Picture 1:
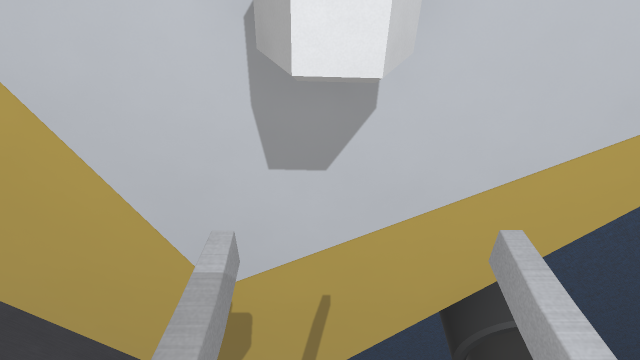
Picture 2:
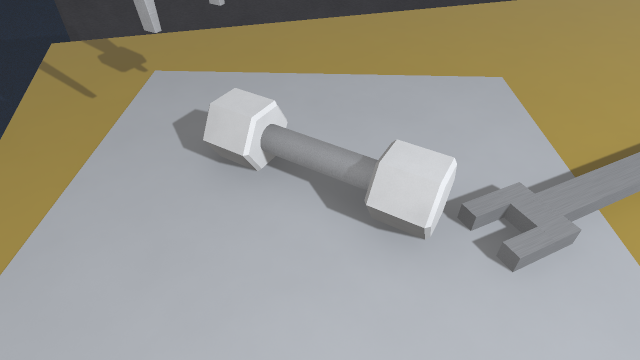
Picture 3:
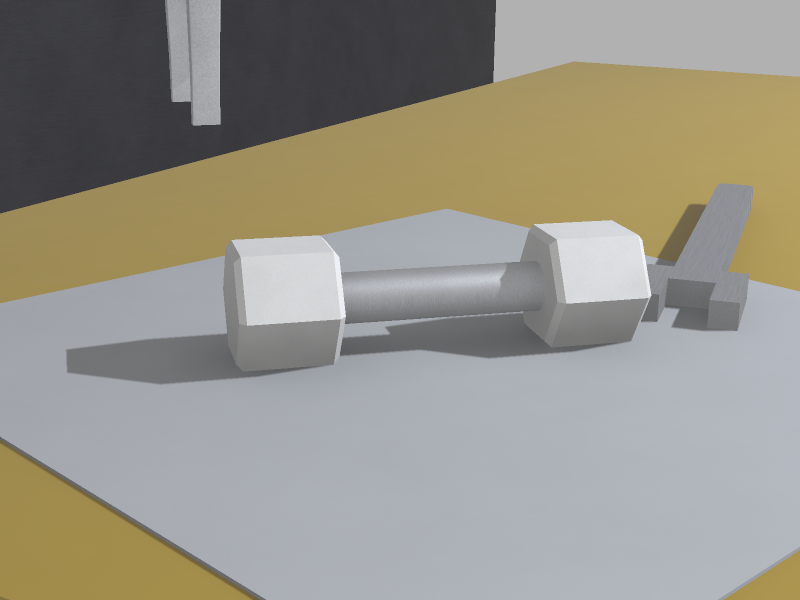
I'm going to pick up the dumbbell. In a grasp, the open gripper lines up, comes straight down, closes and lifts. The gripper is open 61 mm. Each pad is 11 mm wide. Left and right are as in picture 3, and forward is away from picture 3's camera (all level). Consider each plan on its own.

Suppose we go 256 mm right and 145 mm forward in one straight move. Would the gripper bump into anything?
No

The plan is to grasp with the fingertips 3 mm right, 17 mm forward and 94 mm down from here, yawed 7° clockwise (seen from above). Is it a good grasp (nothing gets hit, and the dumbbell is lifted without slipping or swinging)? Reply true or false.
false

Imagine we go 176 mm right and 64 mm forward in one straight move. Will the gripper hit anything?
No.
